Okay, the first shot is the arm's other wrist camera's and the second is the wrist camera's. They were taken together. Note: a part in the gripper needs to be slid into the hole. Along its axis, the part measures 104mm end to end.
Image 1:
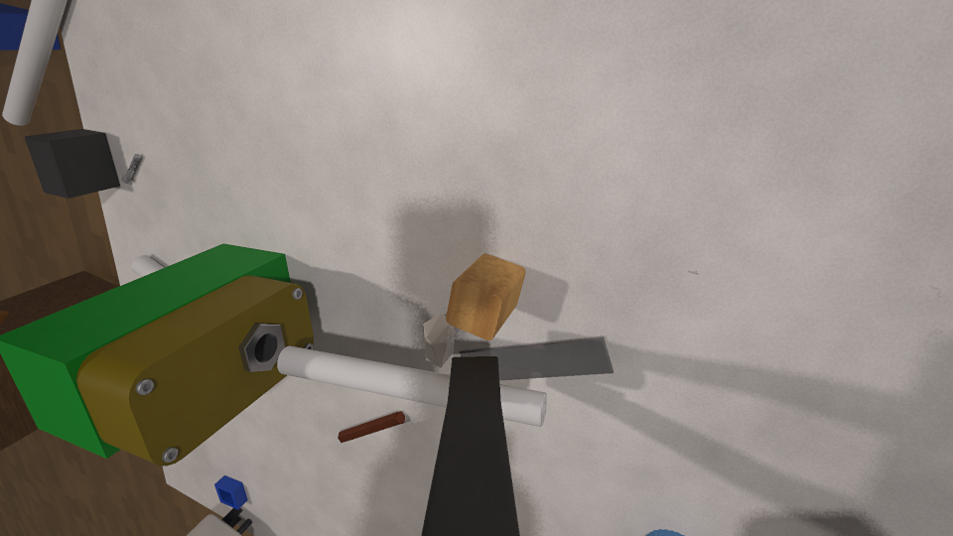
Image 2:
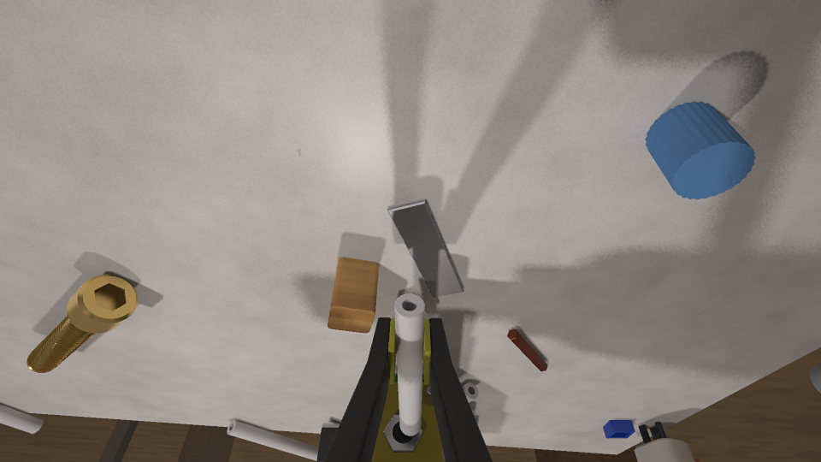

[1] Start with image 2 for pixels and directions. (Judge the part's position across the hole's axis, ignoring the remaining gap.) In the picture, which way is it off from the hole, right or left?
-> right

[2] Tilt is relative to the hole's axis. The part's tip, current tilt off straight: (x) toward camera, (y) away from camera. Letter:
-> x
